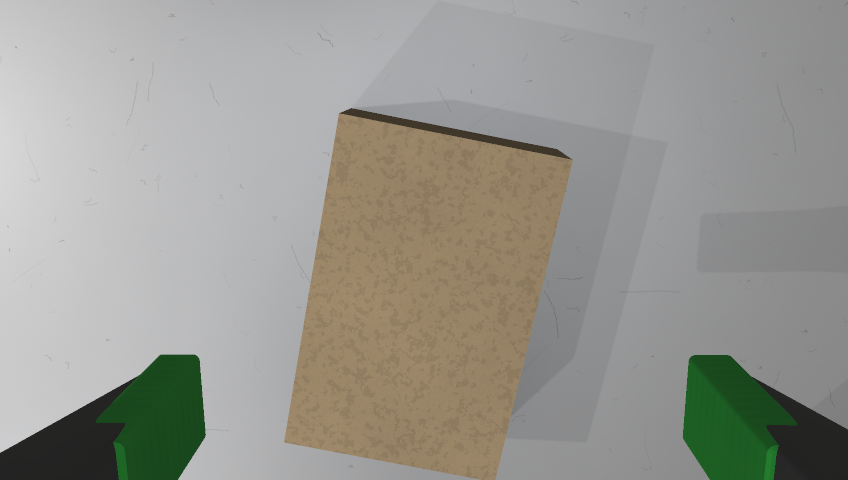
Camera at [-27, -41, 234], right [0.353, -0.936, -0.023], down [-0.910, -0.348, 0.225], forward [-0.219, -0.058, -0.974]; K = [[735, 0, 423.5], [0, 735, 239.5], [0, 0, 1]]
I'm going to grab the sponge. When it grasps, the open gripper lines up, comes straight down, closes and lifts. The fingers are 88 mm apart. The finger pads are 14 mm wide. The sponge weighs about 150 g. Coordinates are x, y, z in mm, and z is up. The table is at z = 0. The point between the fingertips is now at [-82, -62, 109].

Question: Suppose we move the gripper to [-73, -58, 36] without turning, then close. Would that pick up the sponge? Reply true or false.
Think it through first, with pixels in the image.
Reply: Open fingertips: [281, 250] and [599, 249]
Their height above the table: 36 mm
Way in: clear.
Between the pads: nothing. They close 8 mm short of it.
Answer: false

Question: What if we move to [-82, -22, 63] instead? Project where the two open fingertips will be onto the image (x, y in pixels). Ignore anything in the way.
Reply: [106, 257] and [468, 257]

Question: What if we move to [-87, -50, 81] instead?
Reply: [186, 344] and [583, 345]

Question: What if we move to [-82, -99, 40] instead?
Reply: [408, 334] and [727, 334]

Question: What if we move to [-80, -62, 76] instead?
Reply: [251, 327] and [640, 327]

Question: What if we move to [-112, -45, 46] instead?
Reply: [184, 371] and [504, 371]

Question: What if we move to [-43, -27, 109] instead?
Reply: [73, 134] and [593, 131]
